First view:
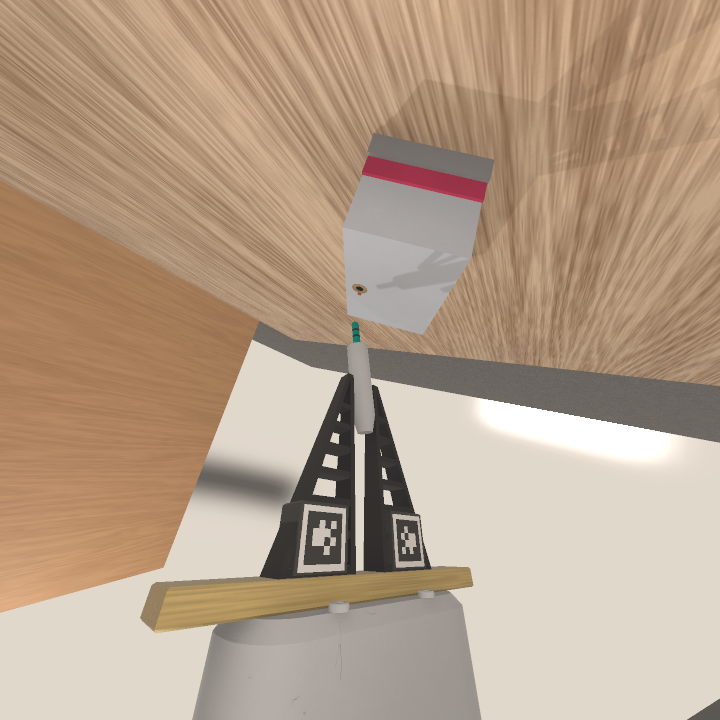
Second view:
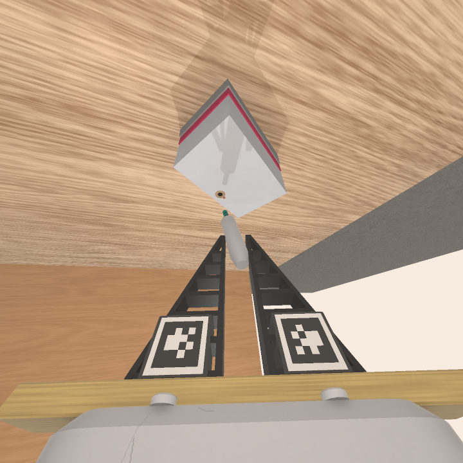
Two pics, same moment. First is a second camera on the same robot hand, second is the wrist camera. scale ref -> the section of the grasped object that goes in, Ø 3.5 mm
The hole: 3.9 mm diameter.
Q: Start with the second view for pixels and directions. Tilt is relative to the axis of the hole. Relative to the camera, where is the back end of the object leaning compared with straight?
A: Toward the camera
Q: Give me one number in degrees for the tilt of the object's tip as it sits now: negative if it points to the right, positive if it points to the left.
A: +8.7°
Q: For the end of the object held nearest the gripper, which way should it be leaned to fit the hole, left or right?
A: left
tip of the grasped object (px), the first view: (355, 323)
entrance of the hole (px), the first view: (359, 288)
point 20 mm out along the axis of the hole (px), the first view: (348, 322)
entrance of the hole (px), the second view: (220, 194)
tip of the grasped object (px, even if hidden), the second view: (224, 211)
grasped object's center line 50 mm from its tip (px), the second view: (240, 258)
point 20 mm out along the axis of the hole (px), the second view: (219, 213)
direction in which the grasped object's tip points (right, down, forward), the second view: [-0.19, -0.57, 0.80]
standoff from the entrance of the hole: 18 mm
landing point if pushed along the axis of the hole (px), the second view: (224, 194)
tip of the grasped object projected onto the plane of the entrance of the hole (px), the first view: (364, 292)
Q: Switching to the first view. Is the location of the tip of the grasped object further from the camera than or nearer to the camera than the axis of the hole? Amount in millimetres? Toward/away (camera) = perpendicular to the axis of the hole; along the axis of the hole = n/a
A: further, 2 mm
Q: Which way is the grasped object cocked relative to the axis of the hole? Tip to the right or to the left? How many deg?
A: left, 18.8°
